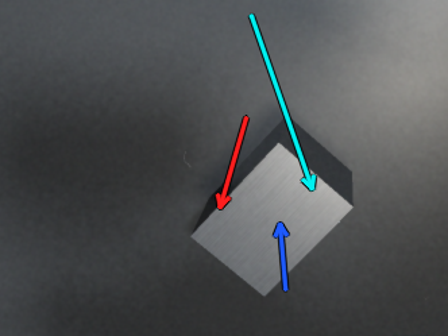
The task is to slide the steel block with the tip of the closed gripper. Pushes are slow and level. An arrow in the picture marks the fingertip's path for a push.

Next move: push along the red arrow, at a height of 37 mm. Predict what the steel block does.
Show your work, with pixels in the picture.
The push goes from [246, 117] to [220, 207].
In the picture, it goes mostly down.
The center of mass is at [276, 202]. Projected to the push's height, it's at [272, 217].
The push's line passes left of the center of mass.
Pushing down, left of the center of mass, turns it counterclockwise.
Answer: It slides, and turns counterclockwise by about 10° (seen from above).
